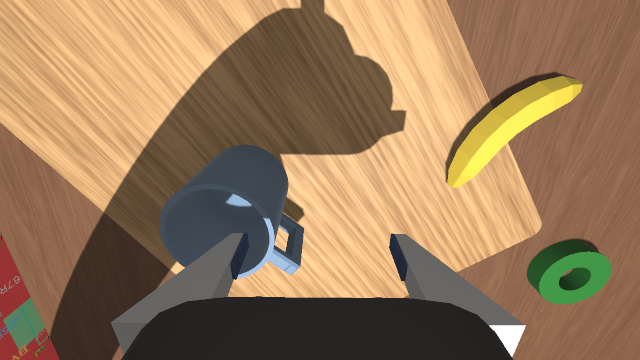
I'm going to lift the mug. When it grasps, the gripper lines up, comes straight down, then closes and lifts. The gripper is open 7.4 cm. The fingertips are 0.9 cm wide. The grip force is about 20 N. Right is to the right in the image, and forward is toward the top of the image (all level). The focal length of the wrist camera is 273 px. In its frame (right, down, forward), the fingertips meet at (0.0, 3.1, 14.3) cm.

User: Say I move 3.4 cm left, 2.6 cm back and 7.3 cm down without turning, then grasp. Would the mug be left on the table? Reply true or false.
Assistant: false
